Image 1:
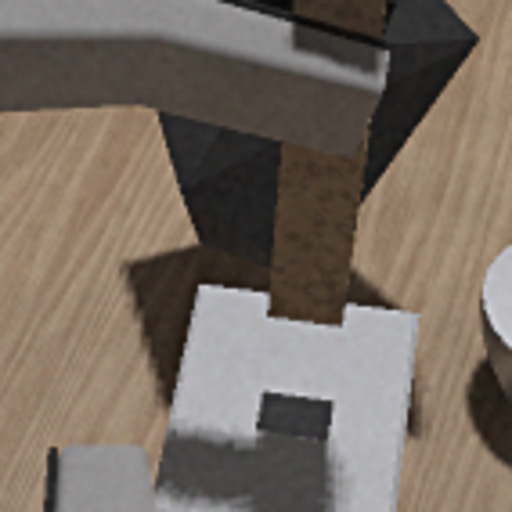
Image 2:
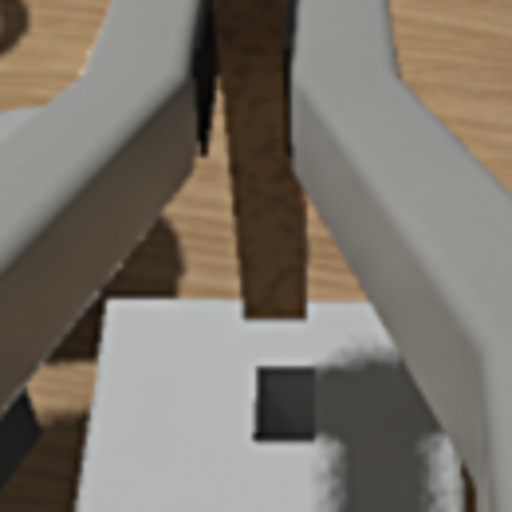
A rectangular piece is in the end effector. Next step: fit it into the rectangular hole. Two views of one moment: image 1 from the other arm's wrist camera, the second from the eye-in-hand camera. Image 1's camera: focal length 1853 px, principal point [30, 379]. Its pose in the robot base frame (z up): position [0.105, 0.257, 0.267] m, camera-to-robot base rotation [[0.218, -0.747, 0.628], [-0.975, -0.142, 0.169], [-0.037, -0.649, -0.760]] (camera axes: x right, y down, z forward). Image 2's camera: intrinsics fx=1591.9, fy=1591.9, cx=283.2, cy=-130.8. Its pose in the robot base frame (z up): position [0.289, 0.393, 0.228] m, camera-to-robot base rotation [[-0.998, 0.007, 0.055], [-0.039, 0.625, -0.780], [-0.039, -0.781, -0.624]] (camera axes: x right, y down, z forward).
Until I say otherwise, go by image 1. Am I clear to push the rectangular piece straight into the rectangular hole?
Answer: Yes. It's lined up and straight, so slide it straight in.
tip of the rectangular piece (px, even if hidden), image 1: [307, 305]
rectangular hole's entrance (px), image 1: [295, 415]
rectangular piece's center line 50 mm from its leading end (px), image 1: [335, 49]
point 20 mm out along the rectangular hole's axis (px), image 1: [304, 334]
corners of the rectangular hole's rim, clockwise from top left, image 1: [262, 390], [334, 401], [328, 440], [255, 429]
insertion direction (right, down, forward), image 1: [0.04, 0.65, 0.76]
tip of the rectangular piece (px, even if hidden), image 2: [276, 286]
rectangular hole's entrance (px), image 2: [284, 403]
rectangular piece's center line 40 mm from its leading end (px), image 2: [261, 70]
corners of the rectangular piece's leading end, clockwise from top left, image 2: [252, 253], [305, 253], [302, 320], [247, 320]
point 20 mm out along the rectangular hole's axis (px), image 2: [279, 317]
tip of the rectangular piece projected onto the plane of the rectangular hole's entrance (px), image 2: [284, 403]
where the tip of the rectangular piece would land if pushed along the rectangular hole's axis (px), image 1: [295, 415]
